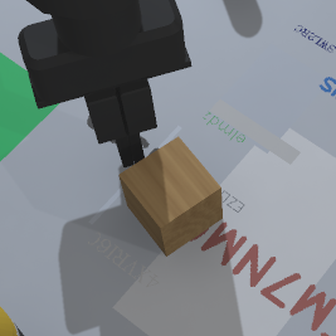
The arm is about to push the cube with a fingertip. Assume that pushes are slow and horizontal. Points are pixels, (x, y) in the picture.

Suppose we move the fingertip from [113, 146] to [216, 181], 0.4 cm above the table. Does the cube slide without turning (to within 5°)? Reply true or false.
false
